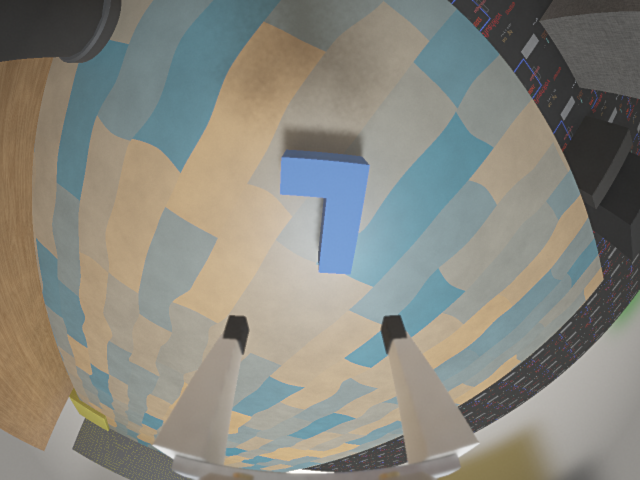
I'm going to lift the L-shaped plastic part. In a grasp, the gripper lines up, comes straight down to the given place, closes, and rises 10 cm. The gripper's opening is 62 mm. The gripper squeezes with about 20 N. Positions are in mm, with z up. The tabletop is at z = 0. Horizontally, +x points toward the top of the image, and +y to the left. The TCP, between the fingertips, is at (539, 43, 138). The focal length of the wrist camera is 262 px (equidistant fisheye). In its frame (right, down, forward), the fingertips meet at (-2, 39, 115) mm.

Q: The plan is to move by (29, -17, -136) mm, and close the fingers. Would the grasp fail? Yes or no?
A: Yes

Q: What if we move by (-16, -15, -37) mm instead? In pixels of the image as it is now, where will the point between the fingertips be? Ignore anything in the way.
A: (340, 296)

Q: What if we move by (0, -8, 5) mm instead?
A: (332, 333)

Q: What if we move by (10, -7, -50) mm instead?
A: (326, 249)
